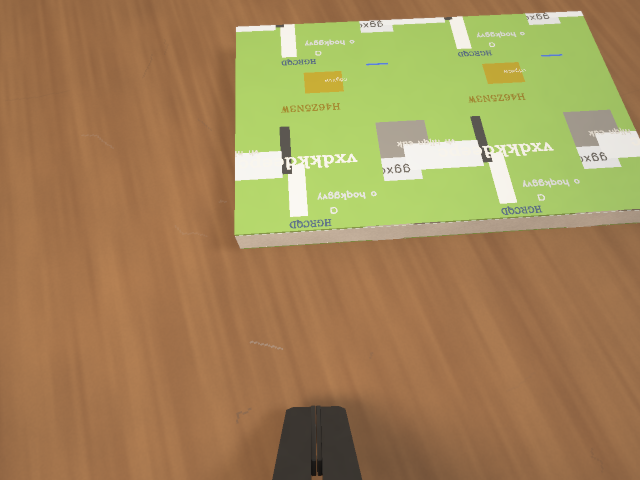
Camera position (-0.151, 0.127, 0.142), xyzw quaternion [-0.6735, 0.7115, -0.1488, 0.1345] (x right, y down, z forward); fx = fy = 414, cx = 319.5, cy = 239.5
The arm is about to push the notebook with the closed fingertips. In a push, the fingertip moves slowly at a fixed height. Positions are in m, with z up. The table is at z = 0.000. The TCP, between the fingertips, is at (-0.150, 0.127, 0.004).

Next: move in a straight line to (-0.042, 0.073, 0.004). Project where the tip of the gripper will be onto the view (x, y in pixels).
(431, 120)

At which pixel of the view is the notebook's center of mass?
(427, 118)

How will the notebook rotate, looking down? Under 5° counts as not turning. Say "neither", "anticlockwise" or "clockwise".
neither

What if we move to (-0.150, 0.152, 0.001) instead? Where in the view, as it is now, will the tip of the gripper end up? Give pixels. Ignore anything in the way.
(235, 418)

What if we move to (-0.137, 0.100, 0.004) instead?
(395, 363)
